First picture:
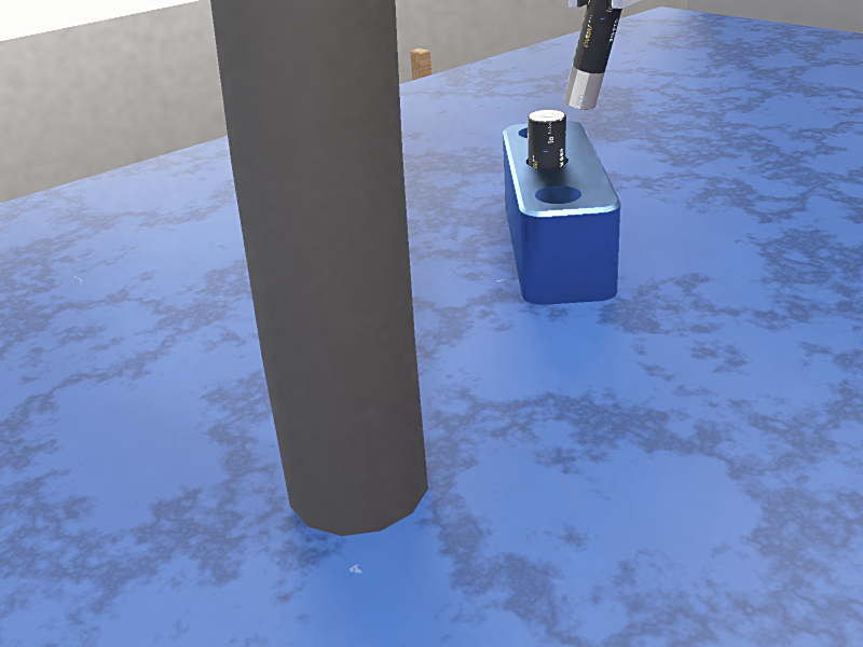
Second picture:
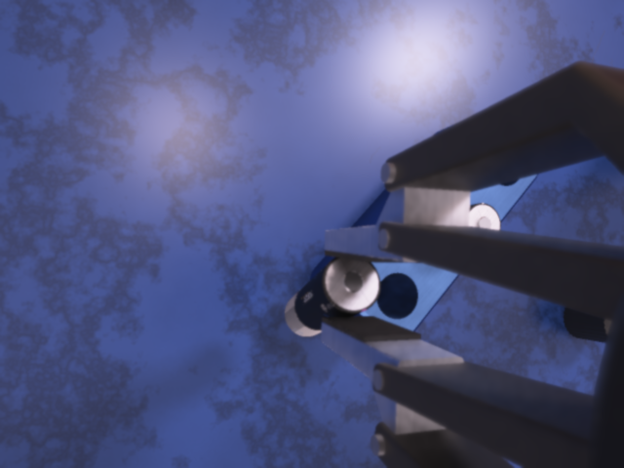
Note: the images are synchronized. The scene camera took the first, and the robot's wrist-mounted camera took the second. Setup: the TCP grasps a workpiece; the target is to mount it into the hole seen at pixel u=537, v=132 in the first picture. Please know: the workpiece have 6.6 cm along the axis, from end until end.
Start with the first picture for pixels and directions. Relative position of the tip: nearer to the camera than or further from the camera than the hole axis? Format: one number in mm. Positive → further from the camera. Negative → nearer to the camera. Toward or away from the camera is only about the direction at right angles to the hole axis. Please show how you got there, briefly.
The first picture: tip at (579, 103), hole at (537, 132)
The second picture: tip at (306, 314), hole at (397, 295)
Let g be the gap along the axis, d the offset away from the first picture's camera, and s the offset to the right in the first picture
s ≈ 22.5 mm
In the first picture it looks 15.2 mm out along the axis: 0.95 g + 0.32 d - 0.01 s = 15.2
In the second picture it looks -36.0 mm out along the axis: 0.45 g - 0.6 d - 0.66 s = -36.0
Solving: g = 3.5 mm, d = 37.9 mm
So: +37.9
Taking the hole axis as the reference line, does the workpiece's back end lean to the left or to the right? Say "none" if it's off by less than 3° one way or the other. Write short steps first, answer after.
Tip at (579, 103)
50 mm back along its center line: (602, 14)
If it were straight, that would be at (580, 10)
The difference has a component of 21.9 px to the right
At about 1.93 px/mm, that's 21.9 / 1.93 = 11.3 mm
Its back end leans asin(11.3 / 50) = 13° that way, so its tip points to the left
So: right
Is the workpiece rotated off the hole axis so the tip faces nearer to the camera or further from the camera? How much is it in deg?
further, 6°
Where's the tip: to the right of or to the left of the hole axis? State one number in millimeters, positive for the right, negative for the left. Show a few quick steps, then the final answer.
Tip at (579, 103), hole at (537, 132)
Gap along the axis ≈ 3.4 mm
Pushed straight in, it lands at (579, 108)
Its miss has a component of 41.8 px to the right
Scale that way ≈ 1.85 px/mm
Offset = 41.8 / 1.85 = 22.6 mm
So: +22.6
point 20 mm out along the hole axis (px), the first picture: (537, 95)
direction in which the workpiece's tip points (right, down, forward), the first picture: [-0.14, 0.78, 0.61]
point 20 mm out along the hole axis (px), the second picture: (419, 298)
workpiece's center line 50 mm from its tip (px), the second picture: (338, 291)
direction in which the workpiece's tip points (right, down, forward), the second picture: [-0.23, 0.29, 0.93]
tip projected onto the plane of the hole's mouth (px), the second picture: (304, 313)
